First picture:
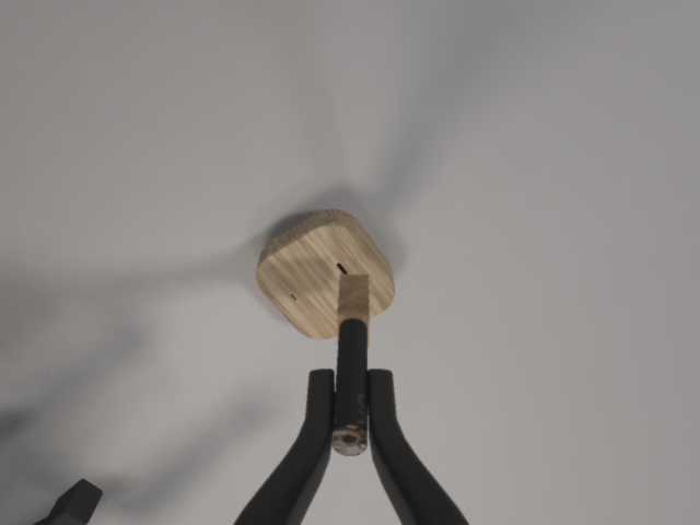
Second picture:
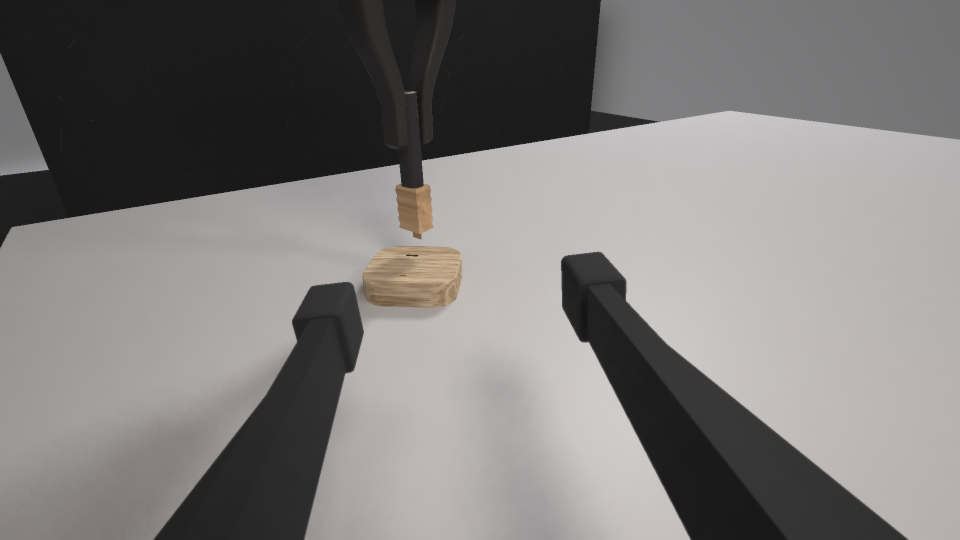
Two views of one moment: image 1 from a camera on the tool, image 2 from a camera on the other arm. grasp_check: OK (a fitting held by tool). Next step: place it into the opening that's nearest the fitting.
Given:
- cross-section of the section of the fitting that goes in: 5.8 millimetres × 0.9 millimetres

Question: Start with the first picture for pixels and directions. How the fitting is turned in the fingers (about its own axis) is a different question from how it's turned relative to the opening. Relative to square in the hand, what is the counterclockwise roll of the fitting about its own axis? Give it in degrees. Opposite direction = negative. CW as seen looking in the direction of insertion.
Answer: 0

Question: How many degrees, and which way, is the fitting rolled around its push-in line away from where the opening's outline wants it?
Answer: 33° clockwise.

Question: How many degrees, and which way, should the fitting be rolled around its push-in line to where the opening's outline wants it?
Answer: 33° counterclockwise.

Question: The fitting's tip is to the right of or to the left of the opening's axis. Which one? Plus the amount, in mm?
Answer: right, 4.4 mm

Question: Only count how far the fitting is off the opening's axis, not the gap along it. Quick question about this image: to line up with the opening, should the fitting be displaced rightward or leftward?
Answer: It should be displaced leftward.

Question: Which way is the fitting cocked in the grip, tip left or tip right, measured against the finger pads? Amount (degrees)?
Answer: right, 1 degree

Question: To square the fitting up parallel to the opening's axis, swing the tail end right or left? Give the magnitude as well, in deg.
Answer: right, 1 degree

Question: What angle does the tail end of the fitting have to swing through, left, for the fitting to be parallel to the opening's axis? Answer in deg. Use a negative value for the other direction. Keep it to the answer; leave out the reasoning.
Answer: -1
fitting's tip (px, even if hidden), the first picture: (354, 282)
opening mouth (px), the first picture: (342, 269)
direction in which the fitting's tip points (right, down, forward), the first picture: [0.02, -0.53, 0.85]
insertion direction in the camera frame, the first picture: [0.00, -0.53, 0.85]
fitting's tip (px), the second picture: (417, 237)
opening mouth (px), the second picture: (412, 255)
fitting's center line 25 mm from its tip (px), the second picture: (413, 190)
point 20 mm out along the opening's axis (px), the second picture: (409, 218)
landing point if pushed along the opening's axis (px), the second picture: (418, 252)
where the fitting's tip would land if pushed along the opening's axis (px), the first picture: (354, 269)

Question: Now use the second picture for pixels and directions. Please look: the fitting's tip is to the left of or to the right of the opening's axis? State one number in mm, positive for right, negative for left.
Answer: 3.3

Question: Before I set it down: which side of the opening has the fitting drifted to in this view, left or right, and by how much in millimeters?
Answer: Right, 3.3 millimeters
